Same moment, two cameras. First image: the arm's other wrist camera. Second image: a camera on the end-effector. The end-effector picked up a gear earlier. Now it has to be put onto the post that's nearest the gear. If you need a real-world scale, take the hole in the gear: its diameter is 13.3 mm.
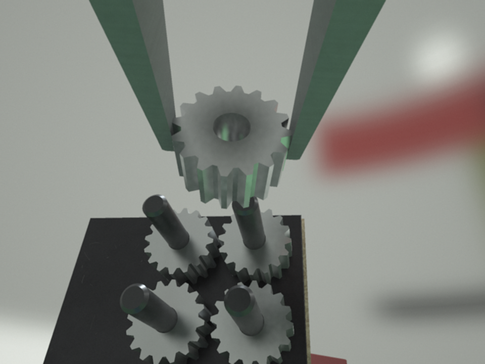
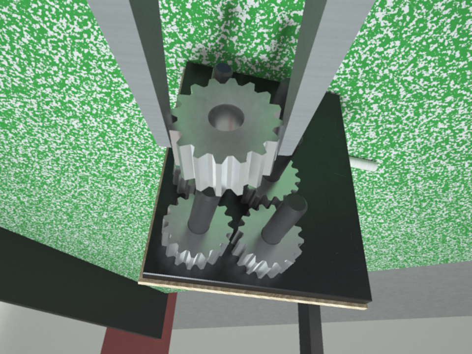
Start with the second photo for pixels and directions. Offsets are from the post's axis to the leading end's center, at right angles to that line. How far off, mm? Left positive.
-1 mm

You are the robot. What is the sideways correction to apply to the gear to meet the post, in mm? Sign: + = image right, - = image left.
-1 mm

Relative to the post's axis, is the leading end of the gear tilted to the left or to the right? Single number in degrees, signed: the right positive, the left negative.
+10.1
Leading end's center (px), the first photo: (230, 162)
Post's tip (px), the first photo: (244, 202)
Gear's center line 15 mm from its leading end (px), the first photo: (231, 138)
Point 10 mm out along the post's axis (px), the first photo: (241, 190)
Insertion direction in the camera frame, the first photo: [0.14, 0.54, 0.83]
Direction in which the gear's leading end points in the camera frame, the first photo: [-0.04, 0.54, 0.84]
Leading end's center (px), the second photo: (225, 152)
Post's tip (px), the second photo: (210, 188)
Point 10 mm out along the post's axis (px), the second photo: (213, 177)
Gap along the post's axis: 31 mm
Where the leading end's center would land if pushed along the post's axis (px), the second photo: (212, 189)
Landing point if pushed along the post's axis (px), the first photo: (241, 201)

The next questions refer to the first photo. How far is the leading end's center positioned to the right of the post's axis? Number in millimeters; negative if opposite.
-1
